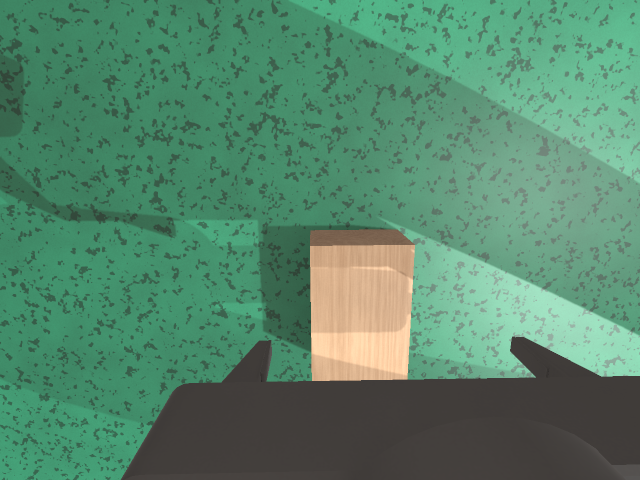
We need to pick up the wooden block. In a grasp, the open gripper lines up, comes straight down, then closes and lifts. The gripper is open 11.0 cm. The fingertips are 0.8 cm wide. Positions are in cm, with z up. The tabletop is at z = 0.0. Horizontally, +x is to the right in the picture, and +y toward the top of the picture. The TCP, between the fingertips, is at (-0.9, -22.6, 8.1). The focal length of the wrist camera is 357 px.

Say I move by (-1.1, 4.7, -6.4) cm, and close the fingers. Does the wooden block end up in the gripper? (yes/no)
no

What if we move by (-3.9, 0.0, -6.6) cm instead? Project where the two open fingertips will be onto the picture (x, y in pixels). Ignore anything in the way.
(221, 293) and (394, 291)

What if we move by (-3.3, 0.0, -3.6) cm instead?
(219, 313) and (416, 310)
